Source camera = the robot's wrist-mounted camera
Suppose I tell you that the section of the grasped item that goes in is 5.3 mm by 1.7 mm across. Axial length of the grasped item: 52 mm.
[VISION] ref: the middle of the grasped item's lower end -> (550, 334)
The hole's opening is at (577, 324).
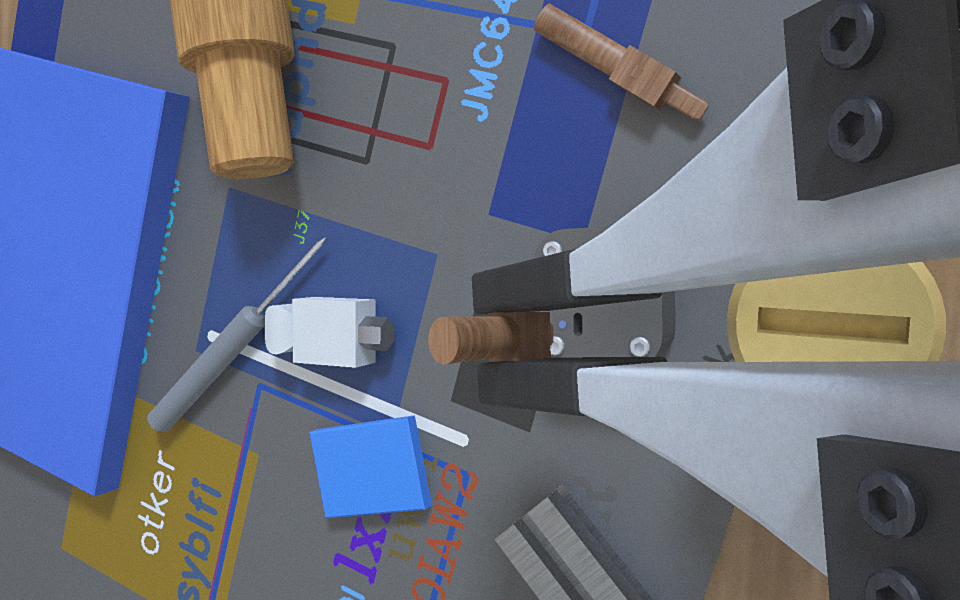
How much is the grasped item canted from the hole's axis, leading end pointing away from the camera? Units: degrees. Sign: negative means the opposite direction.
0
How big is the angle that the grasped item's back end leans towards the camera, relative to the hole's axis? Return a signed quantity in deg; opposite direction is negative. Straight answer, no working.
0
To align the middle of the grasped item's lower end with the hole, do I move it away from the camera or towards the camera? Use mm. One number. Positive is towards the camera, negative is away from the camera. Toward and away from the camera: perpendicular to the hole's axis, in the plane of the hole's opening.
-1.3
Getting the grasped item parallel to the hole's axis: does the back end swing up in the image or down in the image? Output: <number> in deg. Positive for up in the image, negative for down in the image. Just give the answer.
-5
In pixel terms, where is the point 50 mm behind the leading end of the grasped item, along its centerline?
(448, 340)
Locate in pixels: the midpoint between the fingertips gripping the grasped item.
(515, 336)
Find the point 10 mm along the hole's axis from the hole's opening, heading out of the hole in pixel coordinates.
(565, 327)
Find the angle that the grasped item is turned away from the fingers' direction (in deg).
49 degrees
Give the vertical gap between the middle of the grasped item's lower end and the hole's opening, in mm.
25.4 mm
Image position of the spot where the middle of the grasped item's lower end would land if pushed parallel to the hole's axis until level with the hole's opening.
(583, 324)
